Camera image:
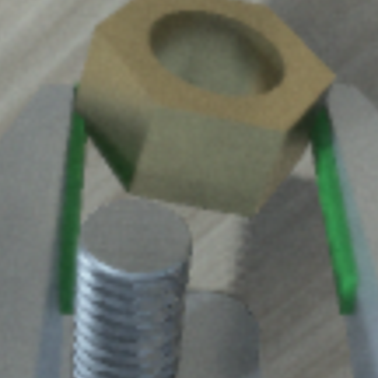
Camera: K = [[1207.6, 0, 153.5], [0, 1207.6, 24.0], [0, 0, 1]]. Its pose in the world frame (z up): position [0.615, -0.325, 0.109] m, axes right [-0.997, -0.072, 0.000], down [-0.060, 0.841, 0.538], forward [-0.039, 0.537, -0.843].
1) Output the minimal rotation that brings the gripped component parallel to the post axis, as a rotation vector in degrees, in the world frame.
[1, 0, 10]
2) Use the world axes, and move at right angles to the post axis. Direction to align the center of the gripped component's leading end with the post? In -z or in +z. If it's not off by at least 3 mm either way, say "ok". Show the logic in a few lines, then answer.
Move right ≈ -4.1 mm, along [-1.00, 0.00, 0.07]
Move away from the camera ≈ 1.7 mm, along [-0.07, 0.00, -1.00]
z: -4.1 × 0.07 + 1.7 × -1.0 = -2.0 mm
=> ok
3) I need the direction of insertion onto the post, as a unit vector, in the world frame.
[0.00, 1.00, 0.00]
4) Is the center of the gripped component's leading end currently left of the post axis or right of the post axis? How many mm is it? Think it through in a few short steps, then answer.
Leading end at (187, 138), post at (135, 234)
Gap along the axis ≈ 14.1 mm
Pushed straight on, it lands at (175, 250)
Its miss has a component of 40.9 px right
Scale that way ≈ 9.99 px/mm
Offset = 40.9 / 9.99 = 4.1 mm
=> 4.1 mm right
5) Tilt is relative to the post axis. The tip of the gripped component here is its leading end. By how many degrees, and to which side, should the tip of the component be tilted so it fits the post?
10° to the right
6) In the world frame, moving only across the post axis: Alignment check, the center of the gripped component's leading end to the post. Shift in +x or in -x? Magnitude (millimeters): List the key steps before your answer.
Move right ≈ -4.1 mm, along [-1.00, 0.00, 0.07]
Move away from the camera ≈ 1.7 mm, along [-0.07, 0.00, -1.00]
x: -4.1 × -1.0 + 1.7 × -0.07 = 4.0 mm
=> 4.0 mm +x
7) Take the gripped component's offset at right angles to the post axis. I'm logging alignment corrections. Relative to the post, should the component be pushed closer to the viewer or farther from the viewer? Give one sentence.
It should be pushed farther from the viewer.
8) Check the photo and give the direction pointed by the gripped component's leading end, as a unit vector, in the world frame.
[0.18, 0.98, -0.02]
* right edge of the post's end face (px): (192, 240)
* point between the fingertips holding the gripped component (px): (197, 99)
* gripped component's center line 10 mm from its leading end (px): (216, 53)
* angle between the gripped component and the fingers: 89 degrees
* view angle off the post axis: 48 degrees
